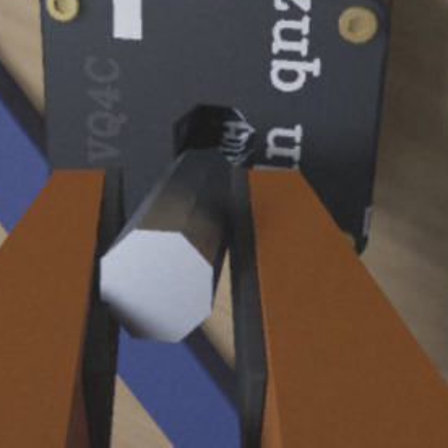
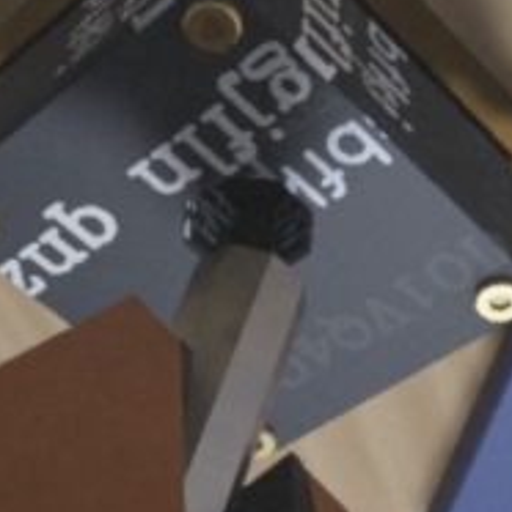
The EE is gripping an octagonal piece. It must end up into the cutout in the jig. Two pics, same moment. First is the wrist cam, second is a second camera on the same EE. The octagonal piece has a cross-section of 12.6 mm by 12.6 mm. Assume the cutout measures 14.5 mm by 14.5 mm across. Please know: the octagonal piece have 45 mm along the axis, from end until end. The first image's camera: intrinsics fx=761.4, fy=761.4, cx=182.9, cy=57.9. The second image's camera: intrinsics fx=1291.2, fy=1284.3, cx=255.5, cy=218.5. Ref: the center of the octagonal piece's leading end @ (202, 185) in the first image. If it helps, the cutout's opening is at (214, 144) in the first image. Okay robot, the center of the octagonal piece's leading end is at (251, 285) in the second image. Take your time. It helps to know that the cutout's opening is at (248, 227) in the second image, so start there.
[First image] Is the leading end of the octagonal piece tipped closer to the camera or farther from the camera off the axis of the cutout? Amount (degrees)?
farther, 14°

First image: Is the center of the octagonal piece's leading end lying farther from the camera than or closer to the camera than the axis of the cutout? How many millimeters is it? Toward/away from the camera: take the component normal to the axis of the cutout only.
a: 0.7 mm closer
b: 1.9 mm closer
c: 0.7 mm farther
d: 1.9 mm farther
d
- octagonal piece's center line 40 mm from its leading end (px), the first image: (163, 270)
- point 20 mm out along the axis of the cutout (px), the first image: (193, 197)
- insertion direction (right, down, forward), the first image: [0.21, -0.32, 0.92]
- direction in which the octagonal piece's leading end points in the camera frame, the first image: [0.14, -0.08, 0.99]
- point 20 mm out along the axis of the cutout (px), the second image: (234, 340)
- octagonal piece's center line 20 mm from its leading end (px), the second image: (196, 424)
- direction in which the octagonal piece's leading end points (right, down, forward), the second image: [0.28, -0.69, 0.66]
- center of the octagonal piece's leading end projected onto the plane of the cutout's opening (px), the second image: (259, 219)
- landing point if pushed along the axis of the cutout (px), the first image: (214, 154)
